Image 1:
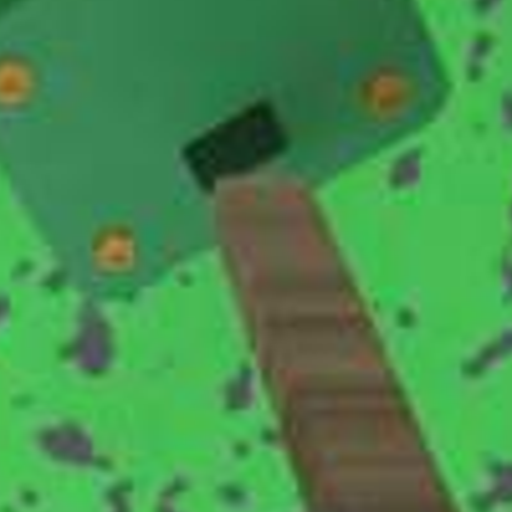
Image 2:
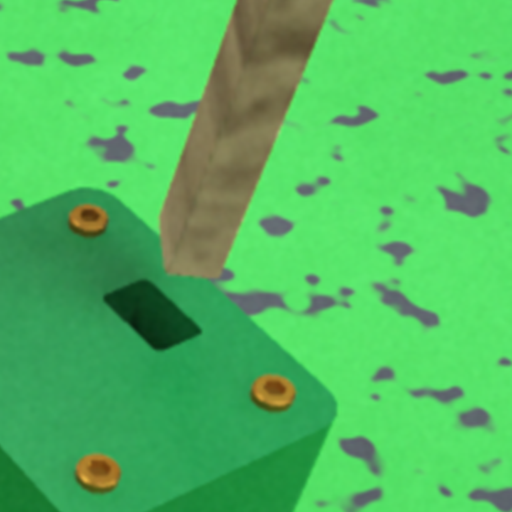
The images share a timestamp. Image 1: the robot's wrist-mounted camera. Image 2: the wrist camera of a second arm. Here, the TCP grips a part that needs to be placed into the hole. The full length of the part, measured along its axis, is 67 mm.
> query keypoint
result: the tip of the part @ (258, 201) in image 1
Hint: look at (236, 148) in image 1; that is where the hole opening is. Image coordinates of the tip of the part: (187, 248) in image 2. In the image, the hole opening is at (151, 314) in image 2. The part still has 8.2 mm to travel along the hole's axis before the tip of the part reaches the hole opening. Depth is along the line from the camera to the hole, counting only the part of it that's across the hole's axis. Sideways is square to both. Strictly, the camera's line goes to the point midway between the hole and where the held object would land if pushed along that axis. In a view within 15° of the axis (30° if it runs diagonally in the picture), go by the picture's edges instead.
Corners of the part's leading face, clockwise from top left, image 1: (216, 175), (309, 175), (298, 227), (207, 227)
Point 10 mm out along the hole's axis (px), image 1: (256, 192)
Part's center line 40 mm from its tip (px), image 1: (359, 460)
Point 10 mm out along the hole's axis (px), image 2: (173, 239)
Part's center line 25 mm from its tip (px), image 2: (271, 30)
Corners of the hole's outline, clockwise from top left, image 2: (99, 297), (146, 277), (205, 332), (157, 353)
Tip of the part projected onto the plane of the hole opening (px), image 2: (169, 310)
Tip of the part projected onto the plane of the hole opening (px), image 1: (241, 165)

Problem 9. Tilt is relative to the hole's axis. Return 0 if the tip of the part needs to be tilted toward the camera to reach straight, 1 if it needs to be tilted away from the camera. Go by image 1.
1

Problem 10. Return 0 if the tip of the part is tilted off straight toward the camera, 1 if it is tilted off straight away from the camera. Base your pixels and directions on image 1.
0

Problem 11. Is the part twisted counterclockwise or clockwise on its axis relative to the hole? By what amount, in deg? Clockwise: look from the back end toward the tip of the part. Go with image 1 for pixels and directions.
Clockwise, 34 degrees

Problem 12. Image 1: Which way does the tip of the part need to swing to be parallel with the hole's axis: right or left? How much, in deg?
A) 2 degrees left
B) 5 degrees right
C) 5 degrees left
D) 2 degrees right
A

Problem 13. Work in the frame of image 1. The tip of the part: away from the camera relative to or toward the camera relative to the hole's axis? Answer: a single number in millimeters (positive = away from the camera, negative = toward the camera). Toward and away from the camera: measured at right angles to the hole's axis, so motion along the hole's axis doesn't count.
1.9

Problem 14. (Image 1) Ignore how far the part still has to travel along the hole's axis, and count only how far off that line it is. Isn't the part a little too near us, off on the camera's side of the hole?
No

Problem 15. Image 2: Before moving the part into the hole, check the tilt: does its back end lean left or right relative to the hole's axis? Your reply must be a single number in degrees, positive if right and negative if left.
3

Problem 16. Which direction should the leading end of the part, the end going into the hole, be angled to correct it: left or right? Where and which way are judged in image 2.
right
